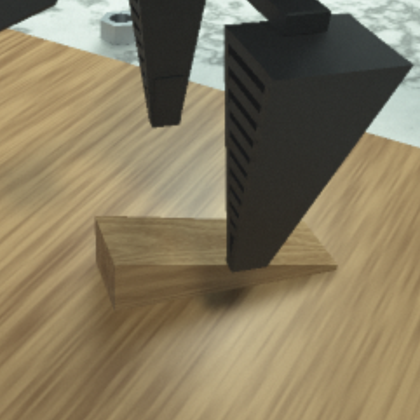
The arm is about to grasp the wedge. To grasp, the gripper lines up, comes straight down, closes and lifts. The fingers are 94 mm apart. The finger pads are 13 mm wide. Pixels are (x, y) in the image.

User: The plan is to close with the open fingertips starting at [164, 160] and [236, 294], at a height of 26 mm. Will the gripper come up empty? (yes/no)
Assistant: yes
